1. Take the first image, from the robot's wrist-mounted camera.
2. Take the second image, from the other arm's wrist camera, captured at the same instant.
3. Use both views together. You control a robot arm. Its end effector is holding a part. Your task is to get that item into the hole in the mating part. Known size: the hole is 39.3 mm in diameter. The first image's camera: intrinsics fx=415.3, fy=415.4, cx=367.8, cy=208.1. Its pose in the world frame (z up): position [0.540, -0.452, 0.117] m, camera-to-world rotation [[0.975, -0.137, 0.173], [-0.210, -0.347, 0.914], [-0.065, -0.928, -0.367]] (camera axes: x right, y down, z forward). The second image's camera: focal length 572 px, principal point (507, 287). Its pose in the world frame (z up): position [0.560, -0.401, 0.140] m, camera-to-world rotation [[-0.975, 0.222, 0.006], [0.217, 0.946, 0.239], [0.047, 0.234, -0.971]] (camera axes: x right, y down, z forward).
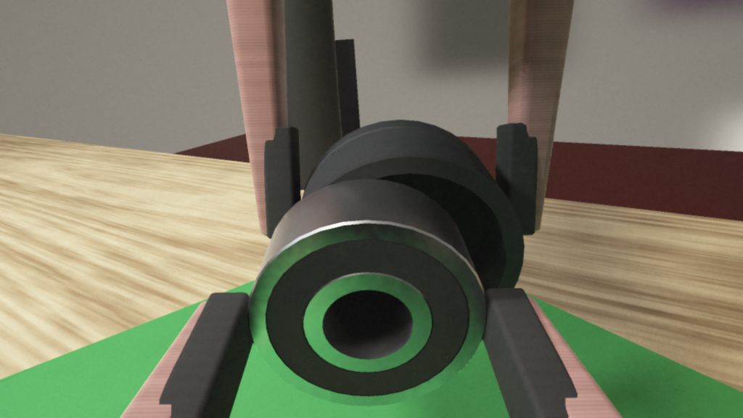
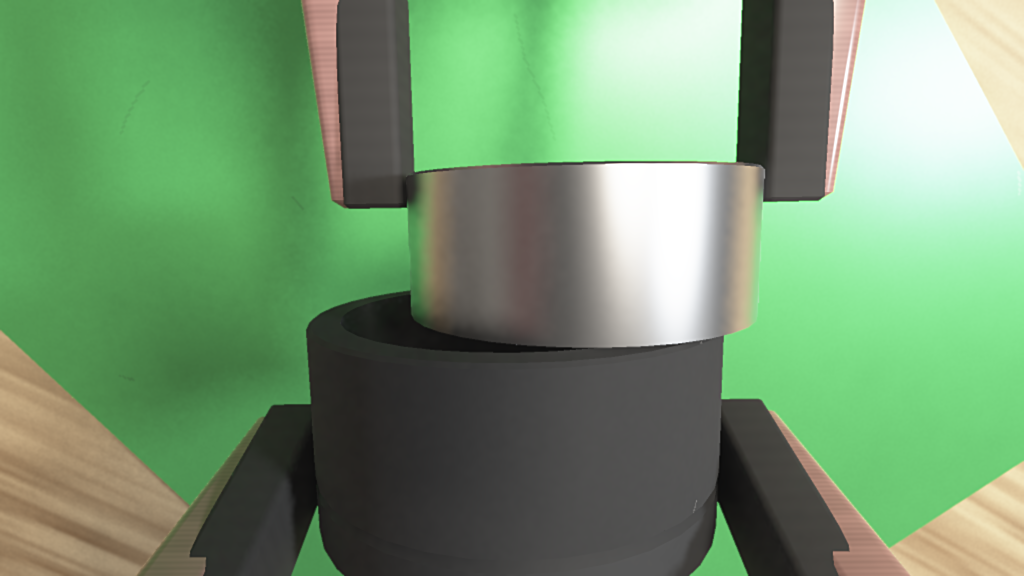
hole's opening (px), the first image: (405, 266)
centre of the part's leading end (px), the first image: (367, 270)
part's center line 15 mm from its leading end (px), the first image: (367, 324)
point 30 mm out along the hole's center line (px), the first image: (426, 397)
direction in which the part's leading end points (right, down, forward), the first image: [-0.01, -0.45, 0.89]
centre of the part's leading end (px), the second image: (578, 306)
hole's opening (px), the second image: (514, 309)
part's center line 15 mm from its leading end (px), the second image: (578, 177)
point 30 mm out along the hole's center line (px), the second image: (510, 41)
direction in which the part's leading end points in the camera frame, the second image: [0.02, 0.99, 0.14]
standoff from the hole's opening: 0 mm
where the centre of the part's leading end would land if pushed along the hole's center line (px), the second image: (578, 307)
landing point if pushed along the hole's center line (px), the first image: (367, 270)

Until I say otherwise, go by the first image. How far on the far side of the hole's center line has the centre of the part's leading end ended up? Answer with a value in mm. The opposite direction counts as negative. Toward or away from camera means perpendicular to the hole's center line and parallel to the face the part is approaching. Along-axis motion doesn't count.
0

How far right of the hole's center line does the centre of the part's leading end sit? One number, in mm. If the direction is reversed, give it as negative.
-8
